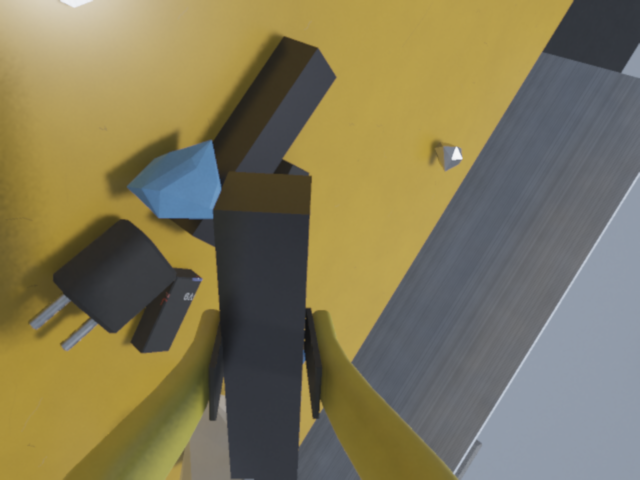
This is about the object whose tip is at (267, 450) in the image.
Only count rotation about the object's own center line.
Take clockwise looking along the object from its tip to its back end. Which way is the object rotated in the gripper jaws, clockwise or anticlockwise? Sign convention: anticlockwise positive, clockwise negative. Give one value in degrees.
5
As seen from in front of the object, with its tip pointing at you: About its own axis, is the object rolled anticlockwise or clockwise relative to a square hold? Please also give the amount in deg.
Anticlockwise, 5°
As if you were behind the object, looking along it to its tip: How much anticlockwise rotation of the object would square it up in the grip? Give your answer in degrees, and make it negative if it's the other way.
5
